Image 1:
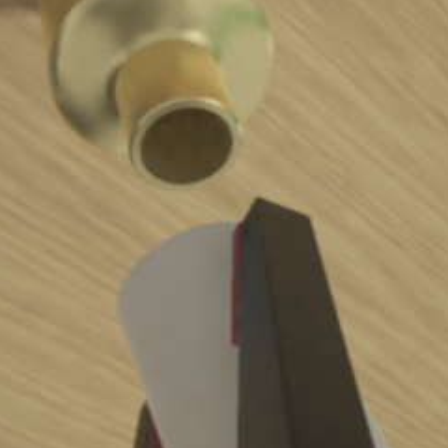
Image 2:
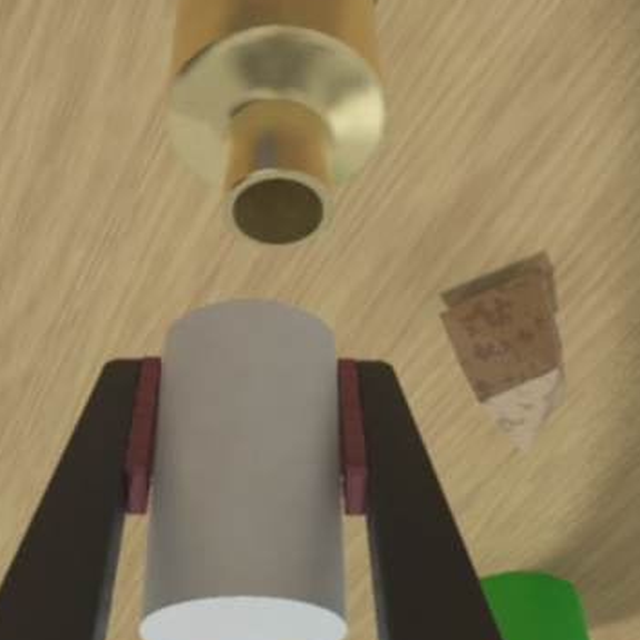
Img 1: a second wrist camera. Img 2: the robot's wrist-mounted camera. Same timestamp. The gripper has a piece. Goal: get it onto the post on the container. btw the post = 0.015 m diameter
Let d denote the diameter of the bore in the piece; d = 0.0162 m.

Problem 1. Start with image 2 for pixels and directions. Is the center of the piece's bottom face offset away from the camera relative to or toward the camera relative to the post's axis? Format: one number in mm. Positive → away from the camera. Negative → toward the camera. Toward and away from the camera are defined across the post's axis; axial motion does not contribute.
-1.0

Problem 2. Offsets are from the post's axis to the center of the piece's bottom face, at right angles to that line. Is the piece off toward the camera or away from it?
toward

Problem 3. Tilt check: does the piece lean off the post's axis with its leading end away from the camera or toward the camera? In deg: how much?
9° toward

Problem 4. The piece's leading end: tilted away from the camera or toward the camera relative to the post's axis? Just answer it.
toward

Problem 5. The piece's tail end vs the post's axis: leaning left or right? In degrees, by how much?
1° left
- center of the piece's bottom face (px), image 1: (202, 287)
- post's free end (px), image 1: (186, 146)
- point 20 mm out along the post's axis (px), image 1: (215, 245)
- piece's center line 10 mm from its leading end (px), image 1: (231, 352)
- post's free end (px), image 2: (278, 212)
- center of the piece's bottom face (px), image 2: (250, 345)
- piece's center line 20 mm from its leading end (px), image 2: (246, 512)
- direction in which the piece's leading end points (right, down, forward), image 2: [-0.01, -0.76, 0.65]
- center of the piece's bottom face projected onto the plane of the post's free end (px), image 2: (252, 206)
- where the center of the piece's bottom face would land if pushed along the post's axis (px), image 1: (169, 166)

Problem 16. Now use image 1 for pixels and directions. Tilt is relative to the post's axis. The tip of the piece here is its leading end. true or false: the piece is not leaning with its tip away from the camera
true

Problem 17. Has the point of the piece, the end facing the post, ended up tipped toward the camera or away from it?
Toward the camera
